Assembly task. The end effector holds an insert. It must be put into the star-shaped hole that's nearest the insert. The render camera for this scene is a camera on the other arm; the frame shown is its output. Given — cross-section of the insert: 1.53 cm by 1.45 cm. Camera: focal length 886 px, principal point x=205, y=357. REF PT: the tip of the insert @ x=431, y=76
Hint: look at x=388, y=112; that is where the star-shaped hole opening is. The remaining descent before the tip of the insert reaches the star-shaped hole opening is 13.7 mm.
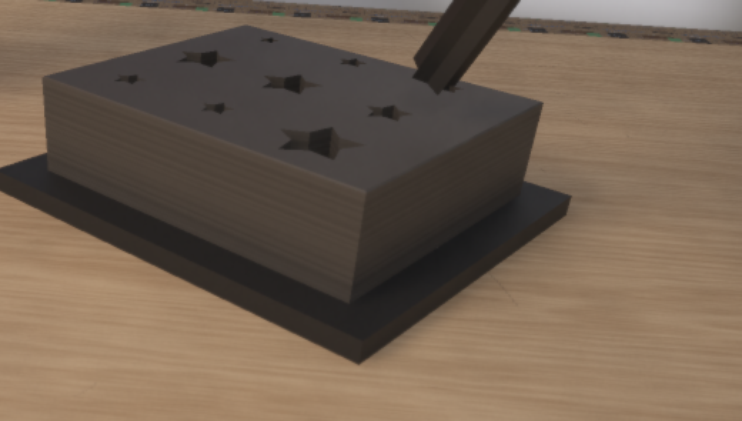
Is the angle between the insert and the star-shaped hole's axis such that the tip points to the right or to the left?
Left
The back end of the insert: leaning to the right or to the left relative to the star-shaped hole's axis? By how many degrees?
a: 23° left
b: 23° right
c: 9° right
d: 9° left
b
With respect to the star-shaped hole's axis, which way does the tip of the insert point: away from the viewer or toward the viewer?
Away
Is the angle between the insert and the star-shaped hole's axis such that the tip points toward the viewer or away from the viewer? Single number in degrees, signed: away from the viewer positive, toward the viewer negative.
20
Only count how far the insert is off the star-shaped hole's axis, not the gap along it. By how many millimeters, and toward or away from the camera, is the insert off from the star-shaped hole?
3.9 mm toward the camera.
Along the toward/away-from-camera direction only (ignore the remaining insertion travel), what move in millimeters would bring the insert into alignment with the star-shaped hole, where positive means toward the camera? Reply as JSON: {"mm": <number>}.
{"mm": -3.9}
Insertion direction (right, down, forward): [-0.04, 0.83, 0.56]
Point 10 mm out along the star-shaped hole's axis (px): x=393, y=80
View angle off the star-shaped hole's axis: 72°
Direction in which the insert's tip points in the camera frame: [-0.33, 0.48, 0.81]
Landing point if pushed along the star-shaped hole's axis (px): x=423, y=120
